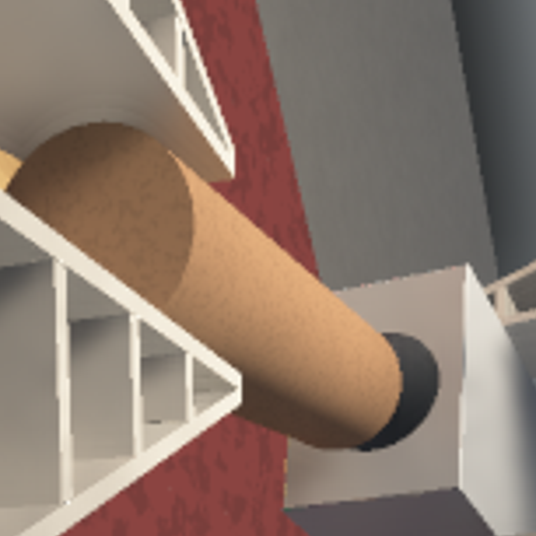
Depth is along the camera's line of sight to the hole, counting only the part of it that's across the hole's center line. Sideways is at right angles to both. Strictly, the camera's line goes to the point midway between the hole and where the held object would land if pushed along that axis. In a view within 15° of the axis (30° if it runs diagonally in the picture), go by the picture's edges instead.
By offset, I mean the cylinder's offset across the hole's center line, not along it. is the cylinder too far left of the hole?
yes
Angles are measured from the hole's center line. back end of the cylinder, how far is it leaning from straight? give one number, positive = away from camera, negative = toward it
-20°
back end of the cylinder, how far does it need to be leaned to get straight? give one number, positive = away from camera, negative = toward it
+20°
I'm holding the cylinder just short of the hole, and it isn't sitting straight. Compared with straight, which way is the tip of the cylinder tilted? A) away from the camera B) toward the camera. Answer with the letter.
A
